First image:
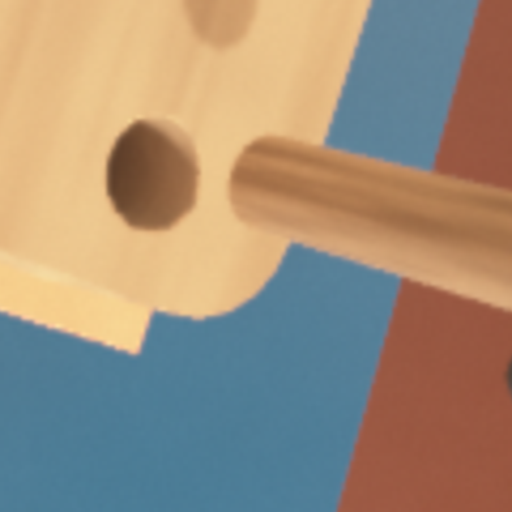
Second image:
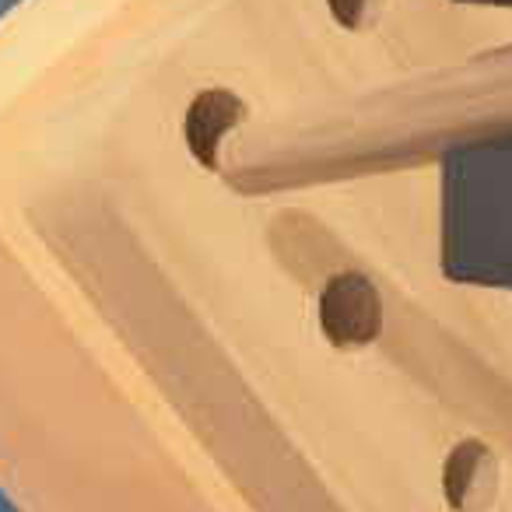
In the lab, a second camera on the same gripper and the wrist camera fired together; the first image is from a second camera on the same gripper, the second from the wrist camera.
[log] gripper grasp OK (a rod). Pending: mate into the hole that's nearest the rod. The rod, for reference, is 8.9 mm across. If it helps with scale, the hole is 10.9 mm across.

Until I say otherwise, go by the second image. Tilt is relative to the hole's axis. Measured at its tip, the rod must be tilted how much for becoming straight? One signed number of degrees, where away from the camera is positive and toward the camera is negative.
-6°
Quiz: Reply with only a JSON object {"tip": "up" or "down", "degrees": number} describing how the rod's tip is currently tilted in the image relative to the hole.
{"tip": "down", "degrees": 2}
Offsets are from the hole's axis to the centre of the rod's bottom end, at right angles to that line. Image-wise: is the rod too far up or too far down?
Too far down
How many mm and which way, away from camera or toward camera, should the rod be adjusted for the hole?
4 mm away from the camera.
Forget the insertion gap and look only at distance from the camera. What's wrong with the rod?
Too close to the camera.
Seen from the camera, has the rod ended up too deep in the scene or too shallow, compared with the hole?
Too shallow
